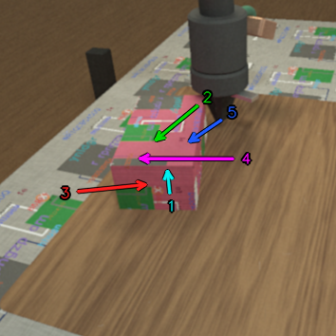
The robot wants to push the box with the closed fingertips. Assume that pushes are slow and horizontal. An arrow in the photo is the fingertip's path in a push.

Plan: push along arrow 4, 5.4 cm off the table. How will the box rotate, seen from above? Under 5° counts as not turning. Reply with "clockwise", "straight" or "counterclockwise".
clockwise
